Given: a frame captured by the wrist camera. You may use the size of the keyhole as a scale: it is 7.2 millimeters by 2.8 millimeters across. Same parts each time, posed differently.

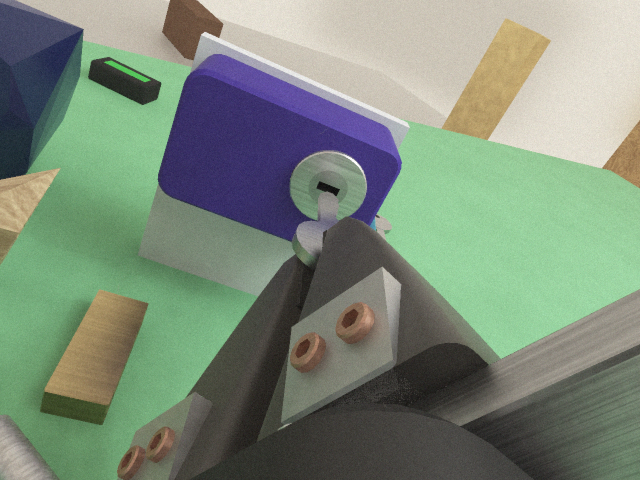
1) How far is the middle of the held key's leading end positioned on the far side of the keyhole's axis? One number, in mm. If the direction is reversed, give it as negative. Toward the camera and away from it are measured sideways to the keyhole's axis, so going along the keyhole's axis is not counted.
+0.1
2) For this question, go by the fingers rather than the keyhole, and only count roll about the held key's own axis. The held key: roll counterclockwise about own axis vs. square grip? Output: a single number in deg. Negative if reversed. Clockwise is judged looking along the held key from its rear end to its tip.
+24
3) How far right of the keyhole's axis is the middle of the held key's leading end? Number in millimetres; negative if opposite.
+0.2
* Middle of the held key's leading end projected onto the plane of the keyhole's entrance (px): [328, 189]
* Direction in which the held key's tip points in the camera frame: [0.00, -0.52, 0.86]
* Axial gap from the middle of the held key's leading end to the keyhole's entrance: 4.7 mm

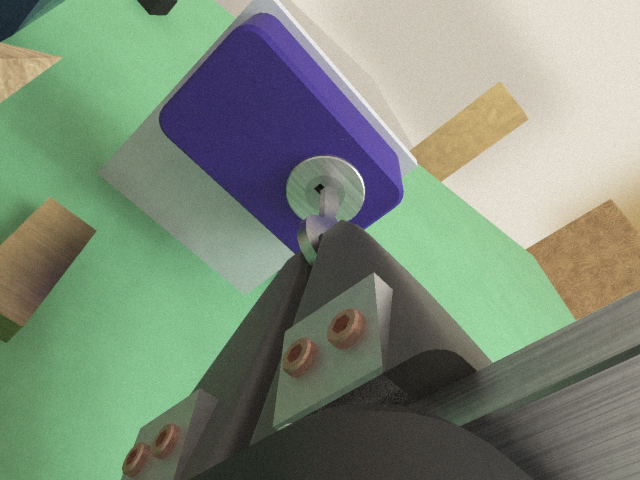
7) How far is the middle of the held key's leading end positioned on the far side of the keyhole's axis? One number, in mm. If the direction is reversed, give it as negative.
-1.6
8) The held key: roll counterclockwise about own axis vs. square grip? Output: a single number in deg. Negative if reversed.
0
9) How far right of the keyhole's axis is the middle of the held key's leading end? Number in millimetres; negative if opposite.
+1.6
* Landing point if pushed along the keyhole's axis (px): [330, 189]
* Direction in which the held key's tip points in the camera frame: [0.03, -0.57, 0.82]
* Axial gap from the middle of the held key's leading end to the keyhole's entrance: 0.7 mm

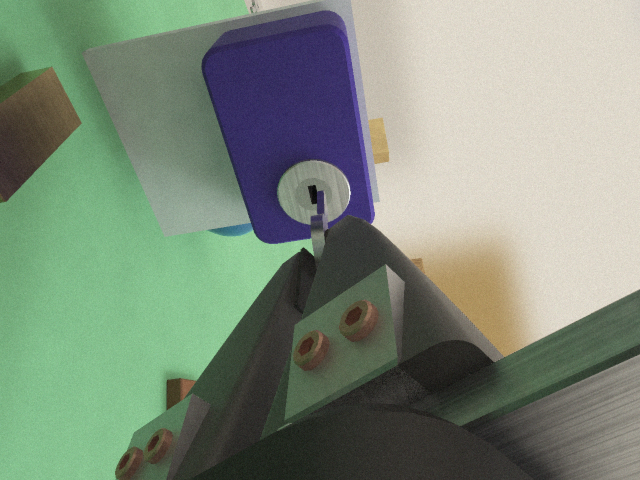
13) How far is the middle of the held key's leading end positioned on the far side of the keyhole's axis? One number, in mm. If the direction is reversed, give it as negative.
-6.3
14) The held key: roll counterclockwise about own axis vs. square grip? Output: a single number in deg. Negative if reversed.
-32
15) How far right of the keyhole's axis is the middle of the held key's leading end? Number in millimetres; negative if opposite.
+2.8
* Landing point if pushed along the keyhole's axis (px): [322, 178]
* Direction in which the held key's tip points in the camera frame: [-0.01, -0.55, 0.83]
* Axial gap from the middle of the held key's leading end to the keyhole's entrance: 11.7 mm

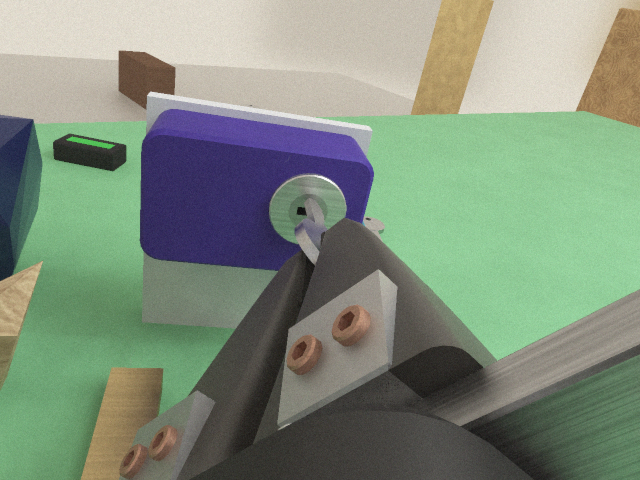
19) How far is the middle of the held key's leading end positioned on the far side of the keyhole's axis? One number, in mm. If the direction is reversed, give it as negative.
-3.0
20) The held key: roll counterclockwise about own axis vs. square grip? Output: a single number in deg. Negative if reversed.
0
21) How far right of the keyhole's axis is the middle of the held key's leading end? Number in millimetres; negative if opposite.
+2.0
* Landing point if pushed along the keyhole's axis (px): [312, 202]
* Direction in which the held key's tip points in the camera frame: [-0.12, -0.47, 0.87]
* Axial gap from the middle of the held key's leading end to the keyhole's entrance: 0.8 mm

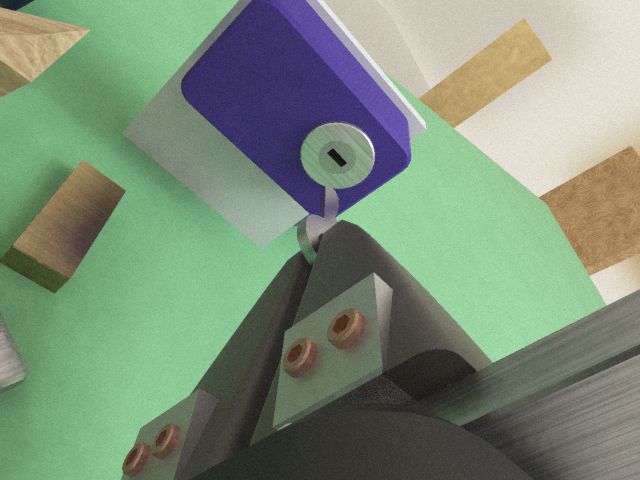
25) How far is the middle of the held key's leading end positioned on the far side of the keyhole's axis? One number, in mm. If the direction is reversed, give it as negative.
+2.4
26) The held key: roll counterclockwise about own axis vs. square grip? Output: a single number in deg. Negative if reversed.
0
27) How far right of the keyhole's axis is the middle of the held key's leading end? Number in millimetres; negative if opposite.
-0.5
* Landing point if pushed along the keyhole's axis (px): [334, 164]
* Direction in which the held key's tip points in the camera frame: [0.03, -0.57, 0.82]
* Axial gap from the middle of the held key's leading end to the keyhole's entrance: 16.6 mm

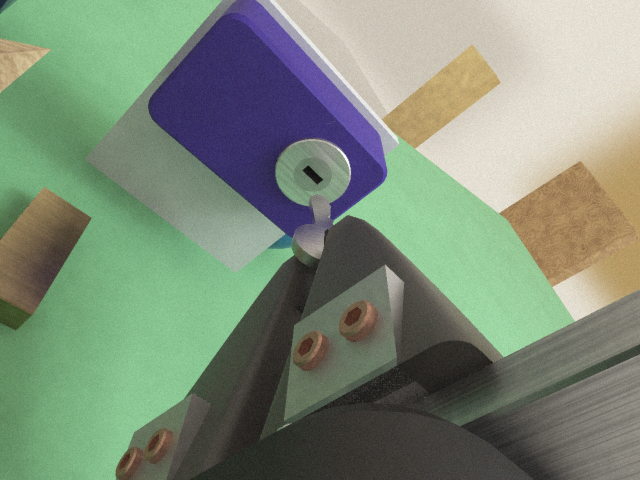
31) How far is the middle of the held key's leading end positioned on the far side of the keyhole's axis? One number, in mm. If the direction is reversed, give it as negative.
+2.4
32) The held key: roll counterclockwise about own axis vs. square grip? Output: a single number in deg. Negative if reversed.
+30
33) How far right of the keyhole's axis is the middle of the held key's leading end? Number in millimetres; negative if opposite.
+2.3
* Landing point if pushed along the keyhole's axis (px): [319, 181]
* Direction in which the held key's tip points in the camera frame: [-0.10, -0.49, 0.87]
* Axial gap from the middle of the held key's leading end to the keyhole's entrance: 10.4 mm

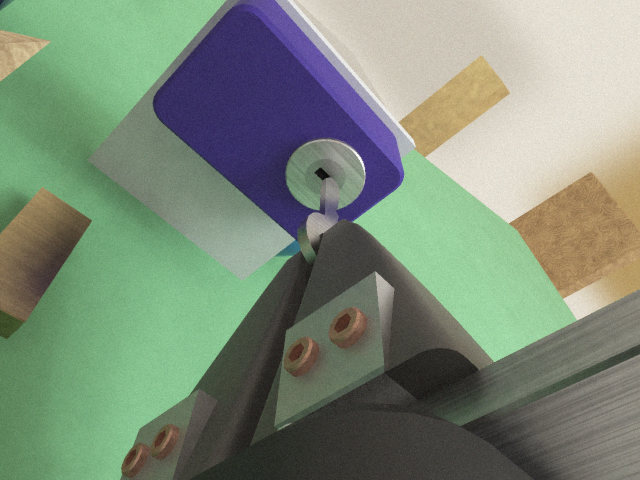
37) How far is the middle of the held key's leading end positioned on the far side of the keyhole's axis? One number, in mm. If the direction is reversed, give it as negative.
+0.2
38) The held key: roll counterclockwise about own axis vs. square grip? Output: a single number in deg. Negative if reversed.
0
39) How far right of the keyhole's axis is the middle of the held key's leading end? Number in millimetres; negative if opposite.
+1.9
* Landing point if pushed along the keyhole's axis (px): [331, 178]
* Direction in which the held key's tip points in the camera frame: [0.03, -0.65, 0.76]
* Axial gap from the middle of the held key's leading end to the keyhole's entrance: 1.8 mm

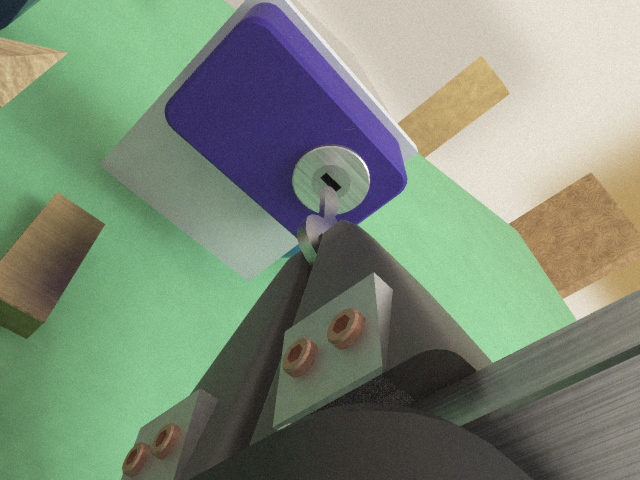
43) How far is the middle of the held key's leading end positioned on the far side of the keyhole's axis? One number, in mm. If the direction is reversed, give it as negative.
0.0
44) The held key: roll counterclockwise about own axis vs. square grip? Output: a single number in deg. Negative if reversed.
0
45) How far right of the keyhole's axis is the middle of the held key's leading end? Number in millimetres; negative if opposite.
0.0
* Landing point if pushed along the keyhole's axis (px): [330, 182]
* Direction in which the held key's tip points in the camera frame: [0.03, -0.57, 0.82]
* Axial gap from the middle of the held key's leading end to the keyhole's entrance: 5.4 mm
